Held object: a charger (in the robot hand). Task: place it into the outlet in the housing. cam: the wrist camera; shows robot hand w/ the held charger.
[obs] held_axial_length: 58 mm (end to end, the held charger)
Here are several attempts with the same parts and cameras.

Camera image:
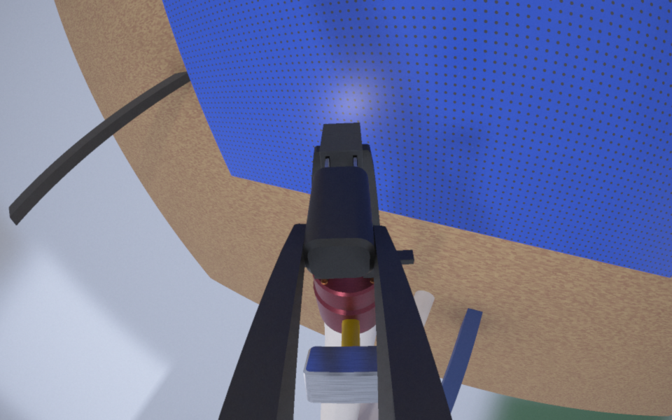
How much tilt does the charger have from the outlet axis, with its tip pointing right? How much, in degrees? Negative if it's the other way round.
0
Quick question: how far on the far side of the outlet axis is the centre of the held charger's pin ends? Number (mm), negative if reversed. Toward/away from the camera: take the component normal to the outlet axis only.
0.2
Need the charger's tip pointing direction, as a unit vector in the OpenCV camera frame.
[0.01, -0.64, 0.77]

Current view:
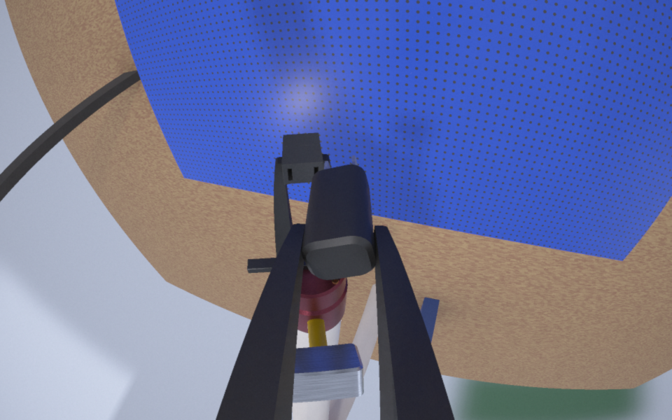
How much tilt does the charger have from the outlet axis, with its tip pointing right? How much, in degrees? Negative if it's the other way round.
8
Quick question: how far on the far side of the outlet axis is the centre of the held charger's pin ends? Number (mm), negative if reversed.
-5.4
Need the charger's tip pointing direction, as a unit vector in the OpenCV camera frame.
[0.01, -0.64, 0.77]

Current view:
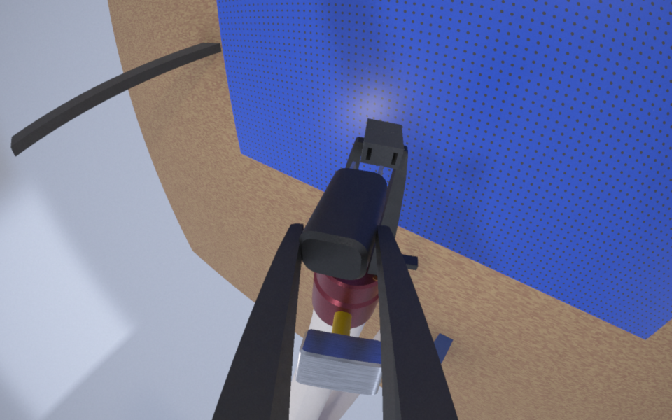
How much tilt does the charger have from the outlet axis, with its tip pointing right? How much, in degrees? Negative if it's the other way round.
8
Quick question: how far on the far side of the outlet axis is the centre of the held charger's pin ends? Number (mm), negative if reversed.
1.4
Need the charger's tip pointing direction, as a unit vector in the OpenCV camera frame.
[0.26, -0.58, 0.77]

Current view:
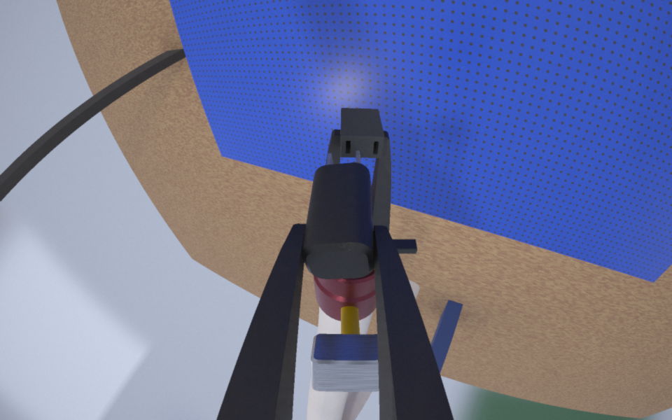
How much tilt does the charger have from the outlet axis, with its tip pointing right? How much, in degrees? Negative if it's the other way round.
2
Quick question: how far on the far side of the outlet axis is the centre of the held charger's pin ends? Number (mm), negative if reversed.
2.8
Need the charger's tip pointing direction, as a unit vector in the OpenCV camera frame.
[0.04, -0.70, 0.71]

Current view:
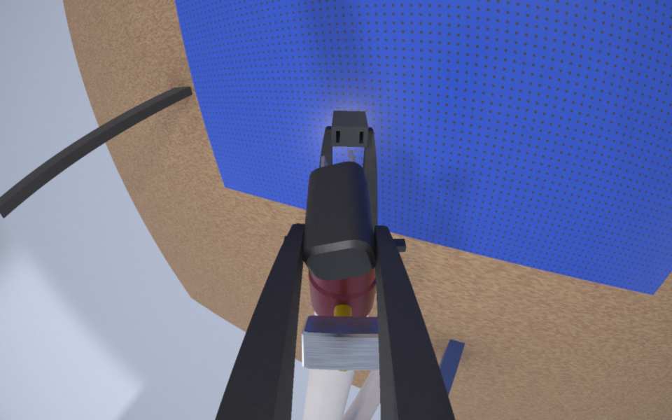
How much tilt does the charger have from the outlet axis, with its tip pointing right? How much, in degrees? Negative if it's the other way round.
-2
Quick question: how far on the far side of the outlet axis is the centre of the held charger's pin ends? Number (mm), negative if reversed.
-1.2
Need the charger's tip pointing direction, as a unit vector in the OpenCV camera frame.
[-0.02, -0.69, 0.72]

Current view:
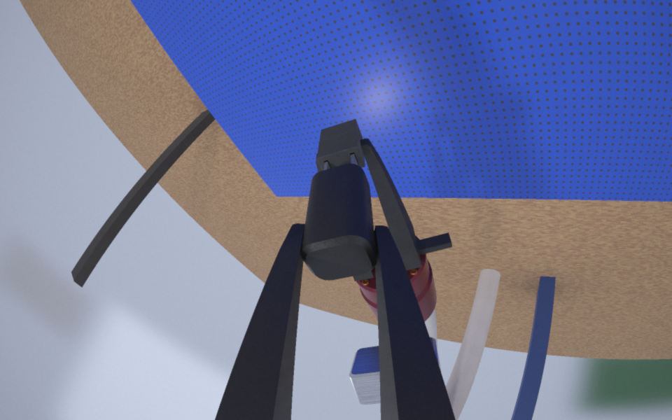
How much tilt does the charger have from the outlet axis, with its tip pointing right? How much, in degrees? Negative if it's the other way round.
0
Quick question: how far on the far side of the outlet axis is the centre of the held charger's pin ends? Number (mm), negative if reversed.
0.1
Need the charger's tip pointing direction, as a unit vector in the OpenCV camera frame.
[0.01, -0.64, 0.77]

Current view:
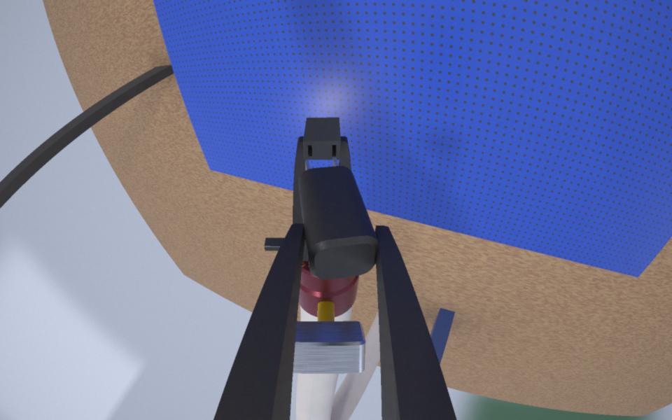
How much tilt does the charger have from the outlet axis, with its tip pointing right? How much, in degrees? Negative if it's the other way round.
-9
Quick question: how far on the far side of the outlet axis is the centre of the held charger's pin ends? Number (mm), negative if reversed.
-5.3
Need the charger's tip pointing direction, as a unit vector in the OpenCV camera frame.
[-0.19, -0.63, 0.75]

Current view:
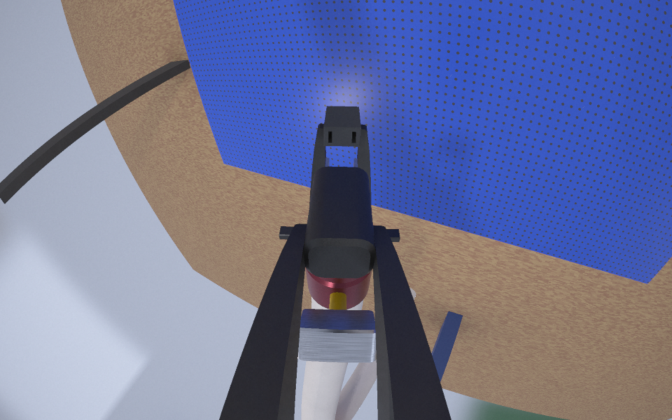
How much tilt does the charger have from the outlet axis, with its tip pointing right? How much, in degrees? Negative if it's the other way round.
0
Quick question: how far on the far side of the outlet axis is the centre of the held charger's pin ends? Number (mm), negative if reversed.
0.0
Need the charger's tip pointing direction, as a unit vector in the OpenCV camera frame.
[0.01, -0.64, 0.77]
